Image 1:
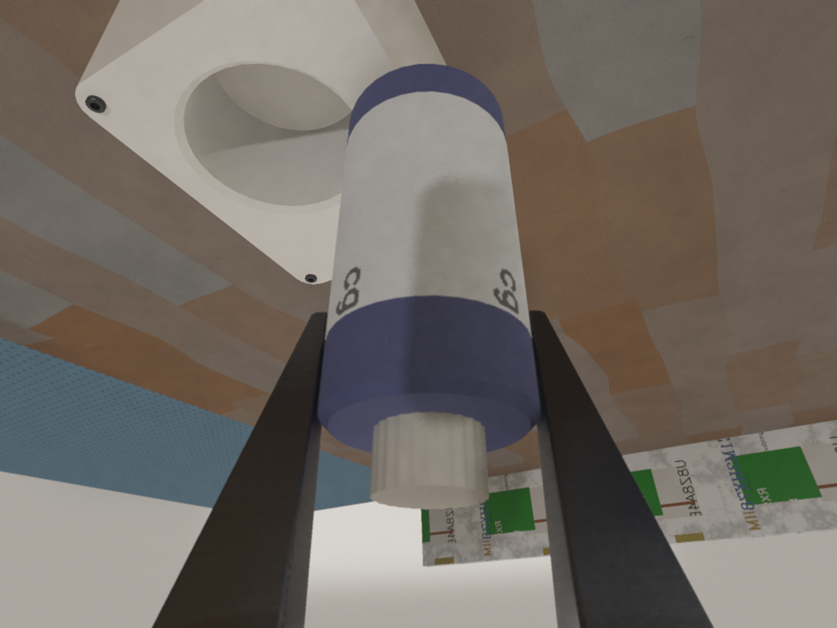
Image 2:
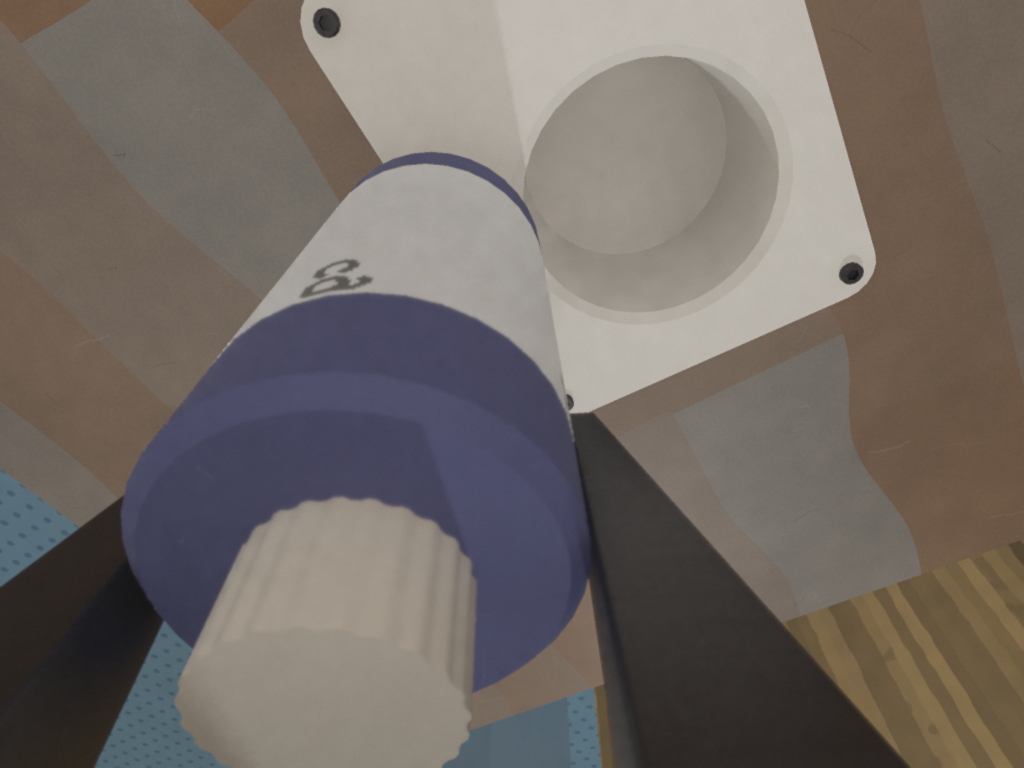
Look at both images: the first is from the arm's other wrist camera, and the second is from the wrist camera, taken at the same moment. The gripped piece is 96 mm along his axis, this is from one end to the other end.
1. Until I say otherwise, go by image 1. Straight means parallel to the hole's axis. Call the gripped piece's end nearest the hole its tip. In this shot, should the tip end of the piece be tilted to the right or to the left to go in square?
It should be tilted to the left.
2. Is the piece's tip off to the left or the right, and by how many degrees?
The right, 2.3°
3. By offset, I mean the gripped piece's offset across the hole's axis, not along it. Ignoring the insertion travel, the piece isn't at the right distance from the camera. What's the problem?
It's too close to the camera.
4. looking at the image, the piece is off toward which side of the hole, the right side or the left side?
the right side
